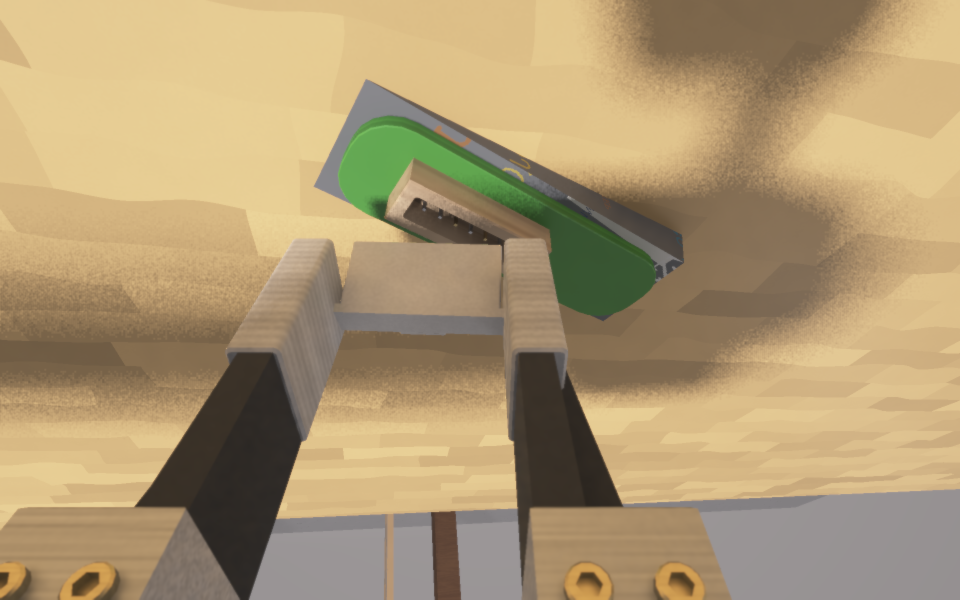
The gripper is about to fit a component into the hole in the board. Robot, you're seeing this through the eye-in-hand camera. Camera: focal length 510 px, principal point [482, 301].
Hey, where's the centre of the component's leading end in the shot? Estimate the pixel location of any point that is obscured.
[429, 251]

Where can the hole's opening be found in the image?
[470, 236]

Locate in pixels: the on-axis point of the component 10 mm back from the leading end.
[424, 288]

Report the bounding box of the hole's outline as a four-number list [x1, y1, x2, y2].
[401, 196, 534, 271]

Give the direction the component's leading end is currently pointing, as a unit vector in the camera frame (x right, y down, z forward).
[0.04, -0.84, 0.54]

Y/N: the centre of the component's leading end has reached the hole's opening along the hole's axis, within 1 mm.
No

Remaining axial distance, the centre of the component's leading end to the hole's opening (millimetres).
9 mm

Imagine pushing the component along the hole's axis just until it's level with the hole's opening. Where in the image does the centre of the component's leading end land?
[432, 225]

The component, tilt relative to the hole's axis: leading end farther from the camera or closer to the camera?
Closer

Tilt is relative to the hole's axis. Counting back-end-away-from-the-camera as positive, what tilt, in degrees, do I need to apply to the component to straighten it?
-7 degrees

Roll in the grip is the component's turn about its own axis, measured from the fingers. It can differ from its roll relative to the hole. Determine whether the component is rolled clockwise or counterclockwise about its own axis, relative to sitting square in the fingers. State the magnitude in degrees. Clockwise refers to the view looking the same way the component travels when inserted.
0°

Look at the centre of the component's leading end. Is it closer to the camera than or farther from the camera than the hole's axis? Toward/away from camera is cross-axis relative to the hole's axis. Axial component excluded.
Closer

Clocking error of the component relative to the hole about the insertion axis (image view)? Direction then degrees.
CCW 33 deg

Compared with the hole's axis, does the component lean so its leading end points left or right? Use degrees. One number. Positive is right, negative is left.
1

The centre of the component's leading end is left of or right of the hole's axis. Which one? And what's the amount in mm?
9 mm left

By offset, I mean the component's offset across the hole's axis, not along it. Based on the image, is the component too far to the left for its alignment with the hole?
Yes

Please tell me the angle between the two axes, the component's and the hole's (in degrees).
7
